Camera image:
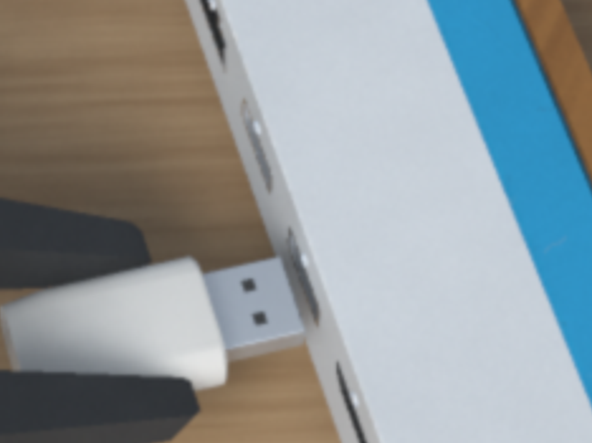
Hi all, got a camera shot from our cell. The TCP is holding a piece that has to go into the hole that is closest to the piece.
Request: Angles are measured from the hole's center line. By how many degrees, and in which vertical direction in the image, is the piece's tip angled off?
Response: 2° down
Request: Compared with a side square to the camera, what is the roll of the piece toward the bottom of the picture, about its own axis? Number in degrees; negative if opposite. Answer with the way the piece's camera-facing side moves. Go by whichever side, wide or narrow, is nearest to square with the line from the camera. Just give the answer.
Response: -25
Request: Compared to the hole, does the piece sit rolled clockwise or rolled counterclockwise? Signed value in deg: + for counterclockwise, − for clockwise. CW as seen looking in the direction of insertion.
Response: 0
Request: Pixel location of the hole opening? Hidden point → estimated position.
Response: (303,276)
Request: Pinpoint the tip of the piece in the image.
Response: (291,300)
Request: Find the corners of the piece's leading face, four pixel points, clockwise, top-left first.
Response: (280,255), (306,330), (303,345), (278,270)
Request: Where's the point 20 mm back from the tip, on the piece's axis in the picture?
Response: (154,331)
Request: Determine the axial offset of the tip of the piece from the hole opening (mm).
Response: 3
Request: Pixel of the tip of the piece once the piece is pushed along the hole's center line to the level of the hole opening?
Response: (310,295)
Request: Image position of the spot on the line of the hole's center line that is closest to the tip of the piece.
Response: (285,281)
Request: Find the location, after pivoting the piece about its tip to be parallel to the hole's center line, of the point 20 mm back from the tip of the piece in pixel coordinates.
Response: (155,336)
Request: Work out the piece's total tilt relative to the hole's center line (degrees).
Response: 2
